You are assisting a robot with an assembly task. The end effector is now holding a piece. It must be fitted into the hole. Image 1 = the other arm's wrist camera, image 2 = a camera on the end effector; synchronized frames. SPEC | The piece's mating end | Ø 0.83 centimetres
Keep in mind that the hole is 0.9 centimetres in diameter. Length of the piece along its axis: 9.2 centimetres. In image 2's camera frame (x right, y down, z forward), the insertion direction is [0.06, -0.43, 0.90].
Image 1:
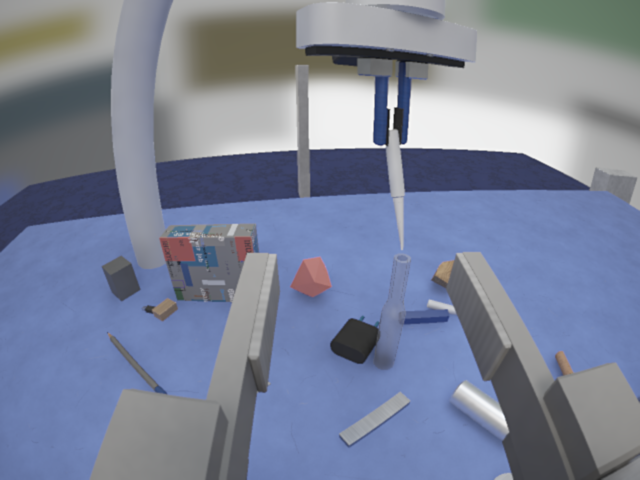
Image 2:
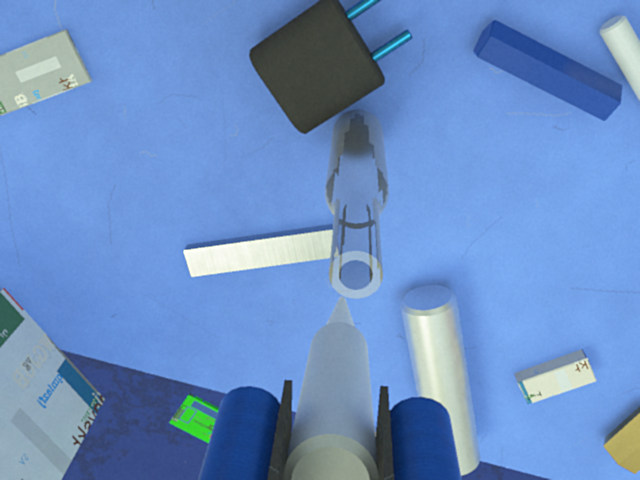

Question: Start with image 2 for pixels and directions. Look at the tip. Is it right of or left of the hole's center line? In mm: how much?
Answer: left, 3.3 mm

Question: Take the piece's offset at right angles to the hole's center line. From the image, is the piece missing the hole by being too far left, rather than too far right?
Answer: Yes

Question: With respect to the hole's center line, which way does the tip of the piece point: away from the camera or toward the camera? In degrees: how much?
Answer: away, 18°

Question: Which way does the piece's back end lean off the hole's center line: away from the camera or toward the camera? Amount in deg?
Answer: toward, 18°

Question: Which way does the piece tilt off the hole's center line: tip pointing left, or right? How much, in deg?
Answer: 0°

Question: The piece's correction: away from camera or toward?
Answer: Toward the camera.

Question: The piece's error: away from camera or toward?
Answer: Away from the camera.

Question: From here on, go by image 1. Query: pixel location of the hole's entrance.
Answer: [402, 258]

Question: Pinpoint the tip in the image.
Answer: [402, 249]

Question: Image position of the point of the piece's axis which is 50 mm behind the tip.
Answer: [396, 186]

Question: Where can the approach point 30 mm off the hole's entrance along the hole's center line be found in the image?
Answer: [407, 225]

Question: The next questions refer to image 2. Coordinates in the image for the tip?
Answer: [342, 299]

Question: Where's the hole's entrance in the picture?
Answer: [355, 275]

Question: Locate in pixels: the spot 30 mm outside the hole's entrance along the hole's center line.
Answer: [354, 340]

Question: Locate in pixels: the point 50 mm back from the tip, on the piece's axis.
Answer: [338, 362]

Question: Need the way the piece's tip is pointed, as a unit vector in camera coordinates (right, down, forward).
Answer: [0.05, -0.13, 0.99]

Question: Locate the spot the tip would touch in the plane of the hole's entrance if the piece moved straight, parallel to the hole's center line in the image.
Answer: [343, 280]

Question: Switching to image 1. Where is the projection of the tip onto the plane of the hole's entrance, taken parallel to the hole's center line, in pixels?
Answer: [400, 260]
